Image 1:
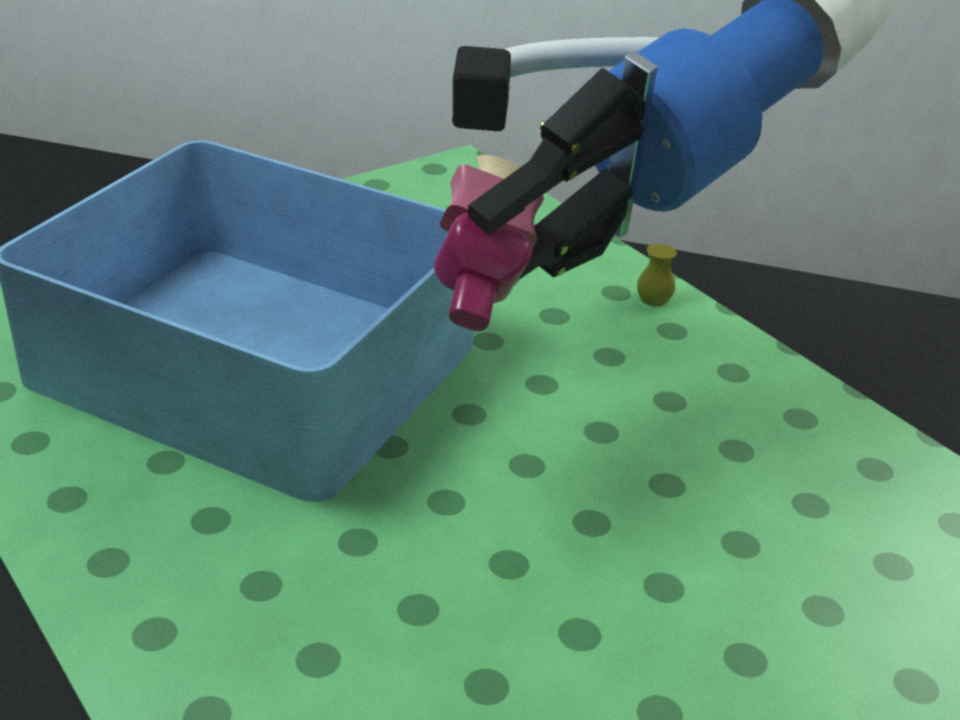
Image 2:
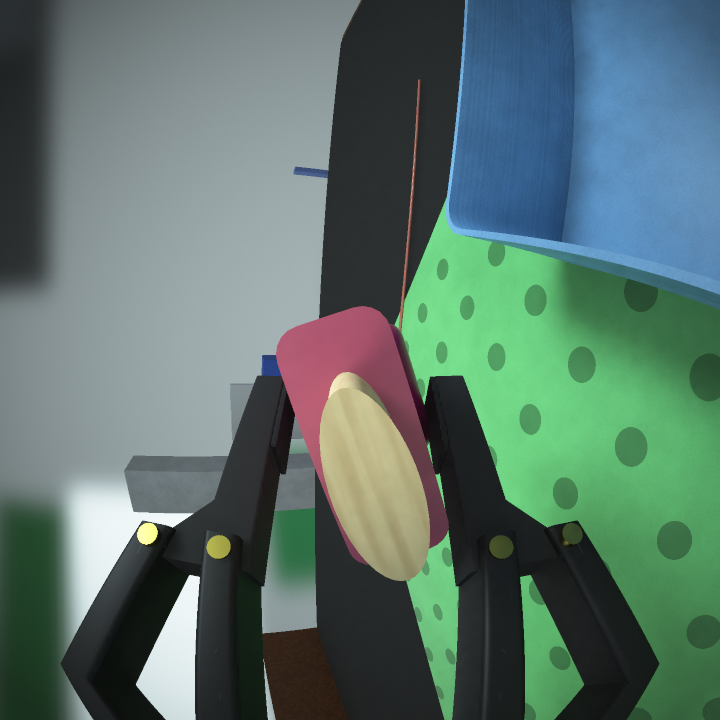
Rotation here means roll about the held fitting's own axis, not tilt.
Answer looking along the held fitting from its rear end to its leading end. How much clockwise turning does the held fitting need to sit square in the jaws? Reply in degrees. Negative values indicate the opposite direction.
18.0
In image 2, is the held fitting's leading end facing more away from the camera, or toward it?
Away
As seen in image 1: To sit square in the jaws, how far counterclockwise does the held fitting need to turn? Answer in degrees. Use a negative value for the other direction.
18.0
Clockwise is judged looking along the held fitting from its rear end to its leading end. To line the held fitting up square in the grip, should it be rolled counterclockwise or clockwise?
Clockwise
